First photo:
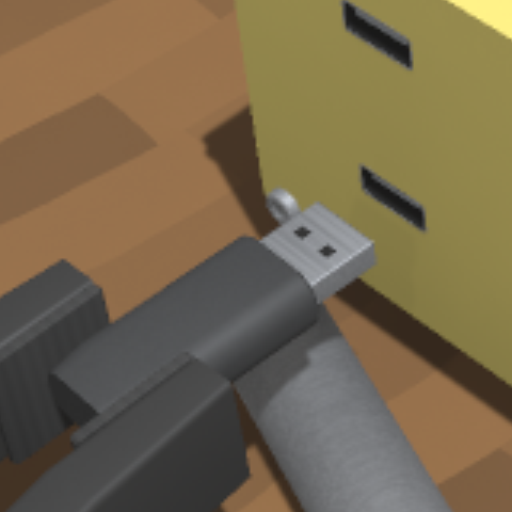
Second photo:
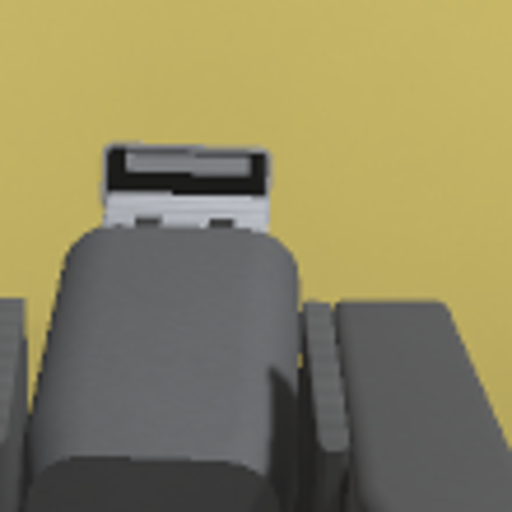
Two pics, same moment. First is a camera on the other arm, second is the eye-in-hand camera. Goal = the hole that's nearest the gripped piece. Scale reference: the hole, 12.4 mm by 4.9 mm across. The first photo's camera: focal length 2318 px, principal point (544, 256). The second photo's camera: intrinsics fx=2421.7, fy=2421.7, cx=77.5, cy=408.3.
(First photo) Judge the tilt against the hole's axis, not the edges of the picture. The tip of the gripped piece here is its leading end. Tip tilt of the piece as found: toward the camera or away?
As found, the tip is tilted 2° toward the camera.

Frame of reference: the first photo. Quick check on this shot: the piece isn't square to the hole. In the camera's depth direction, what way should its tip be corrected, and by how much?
Away from the camera, 2°

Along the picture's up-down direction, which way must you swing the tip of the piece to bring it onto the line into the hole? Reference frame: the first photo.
Upward

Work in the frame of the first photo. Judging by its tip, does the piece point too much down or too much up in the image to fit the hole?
down

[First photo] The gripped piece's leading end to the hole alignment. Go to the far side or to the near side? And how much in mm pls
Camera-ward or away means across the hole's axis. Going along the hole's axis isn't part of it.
0.1 mm to the far side

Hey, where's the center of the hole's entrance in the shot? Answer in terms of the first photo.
(392, 198)

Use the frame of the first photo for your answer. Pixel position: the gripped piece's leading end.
(347, 232)

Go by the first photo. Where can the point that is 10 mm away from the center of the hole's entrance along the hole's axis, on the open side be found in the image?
(341, 236)

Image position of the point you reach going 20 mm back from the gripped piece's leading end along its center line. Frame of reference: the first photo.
(236, 308)

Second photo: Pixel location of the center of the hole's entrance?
(186, 179)

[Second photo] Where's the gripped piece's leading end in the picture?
(187, 221)

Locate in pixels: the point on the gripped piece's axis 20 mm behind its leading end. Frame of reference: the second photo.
(174, 335)

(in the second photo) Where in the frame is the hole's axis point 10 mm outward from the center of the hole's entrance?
(186, 227)

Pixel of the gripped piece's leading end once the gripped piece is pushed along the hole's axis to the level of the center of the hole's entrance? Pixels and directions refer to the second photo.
(187, 178)

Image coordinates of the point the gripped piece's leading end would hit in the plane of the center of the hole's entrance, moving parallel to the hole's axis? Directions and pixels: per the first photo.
(393, 198)
